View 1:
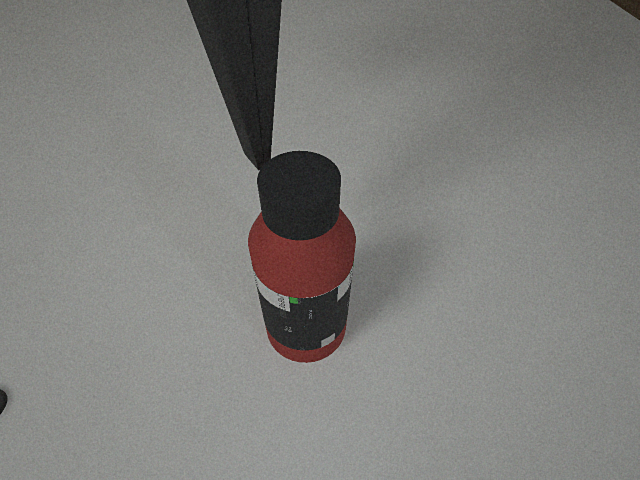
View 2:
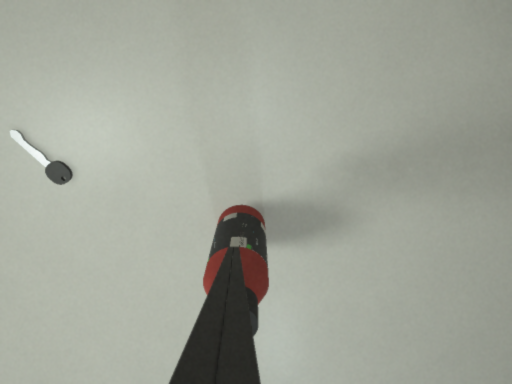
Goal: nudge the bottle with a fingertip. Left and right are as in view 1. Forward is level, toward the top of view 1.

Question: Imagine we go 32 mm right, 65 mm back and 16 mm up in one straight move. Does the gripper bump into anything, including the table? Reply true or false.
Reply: true
